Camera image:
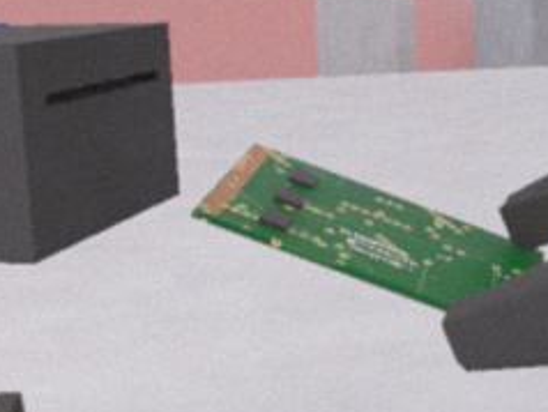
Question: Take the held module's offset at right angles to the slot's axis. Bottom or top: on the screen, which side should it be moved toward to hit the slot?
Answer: top
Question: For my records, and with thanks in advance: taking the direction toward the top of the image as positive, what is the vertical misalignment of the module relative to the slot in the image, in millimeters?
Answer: -16 mm
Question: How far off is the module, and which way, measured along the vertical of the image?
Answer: 16 mm toward the bottom
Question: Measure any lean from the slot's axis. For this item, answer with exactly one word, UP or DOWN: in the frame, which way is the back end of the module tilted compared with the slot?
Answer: DOWN
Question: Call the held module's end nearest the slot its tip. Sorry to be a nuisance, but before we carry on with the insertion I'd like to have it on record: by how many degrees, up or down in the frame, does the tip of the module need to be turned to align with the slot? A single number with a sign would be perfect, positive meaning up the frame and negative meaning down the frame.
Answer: -21°
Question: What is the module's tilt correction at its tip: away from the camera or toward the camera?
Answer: The tip needs 10° away from the camera.
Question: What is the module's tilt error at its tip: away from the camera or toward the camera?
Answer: The tip is off by 10° toward the camera.
